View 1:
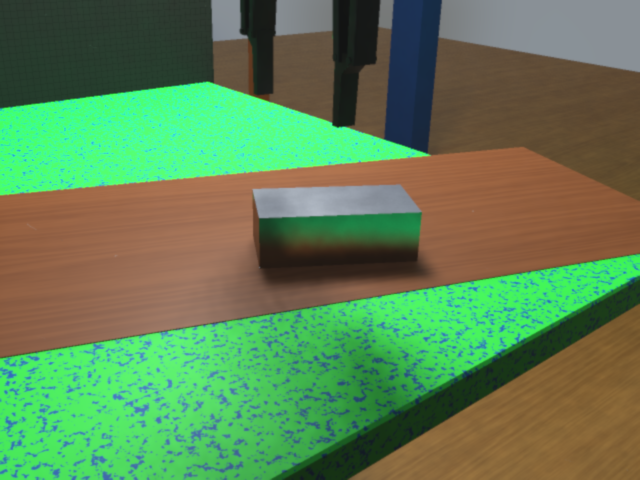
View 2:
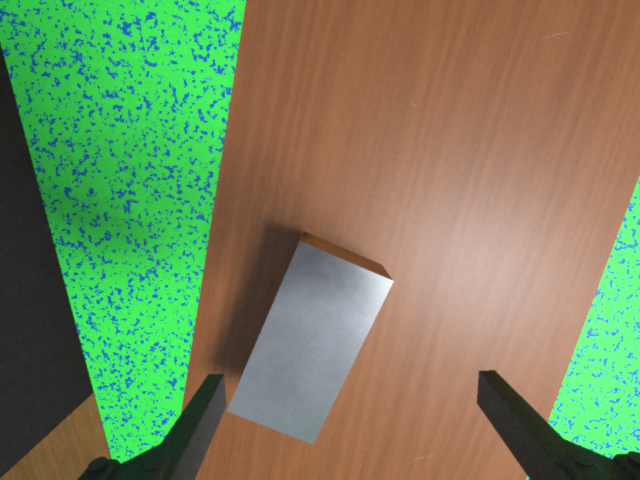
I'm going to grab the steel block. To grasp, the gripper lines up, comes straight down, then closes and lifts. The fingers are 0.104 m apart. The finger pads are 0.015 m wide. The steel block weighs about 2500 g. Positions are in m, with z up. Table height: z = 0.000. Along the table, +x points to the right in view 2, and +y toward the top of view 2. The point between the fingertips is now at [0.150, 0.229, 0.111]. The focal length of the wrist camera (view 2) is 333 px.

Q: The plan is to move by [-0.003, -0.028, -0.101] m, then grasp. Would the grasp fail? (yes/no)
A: yes

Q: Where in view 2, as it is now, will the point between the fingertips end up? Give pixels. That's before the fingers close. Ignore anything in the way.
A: [334, 338]

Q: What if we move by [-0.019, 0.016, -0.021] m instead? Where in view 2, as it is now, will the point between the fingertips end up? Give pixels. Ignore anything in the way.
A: [306, 329]

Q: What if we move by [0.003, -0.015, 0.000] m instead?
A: [358, 420]
